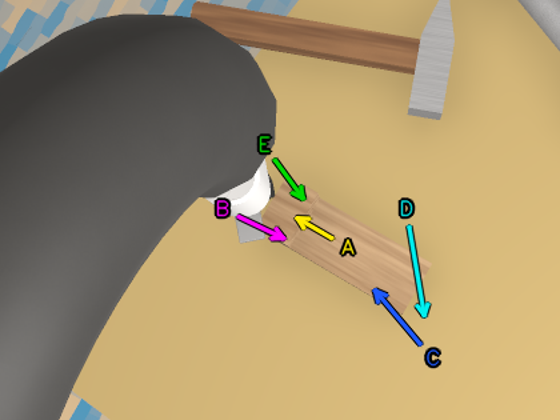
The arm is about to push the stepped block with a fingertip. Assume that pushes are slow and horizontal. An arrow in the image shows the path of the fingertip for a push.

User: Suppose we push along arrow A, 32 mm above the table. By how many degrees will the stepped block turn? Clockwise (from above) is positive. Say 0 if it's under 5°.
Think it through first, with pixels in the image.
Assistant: The push goes from (332, 238) to (297, 218).
In the image, it goes mostly left.
The center of mass is at (331, 238).
The push's line passes through the center of mass.
Pushing left, through the center of mass, slides it with almost no turn.
Answer: 0
